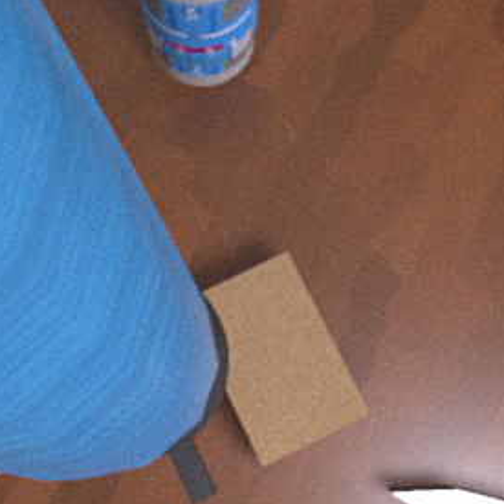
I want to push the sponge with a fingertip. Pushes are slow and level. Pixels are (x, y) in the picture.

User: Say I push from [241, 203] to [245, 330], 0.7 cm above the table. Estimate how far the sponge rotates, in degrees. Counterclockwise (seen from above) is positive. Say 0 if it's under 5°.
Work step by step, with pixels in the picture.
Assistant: In the picture, it goes mostly down.
The center of mass is at [273, 357].
The push's line passes left of the center of mass.
Pushing down, left of the center of mass, turns it counterclockwise.
Answer: 6
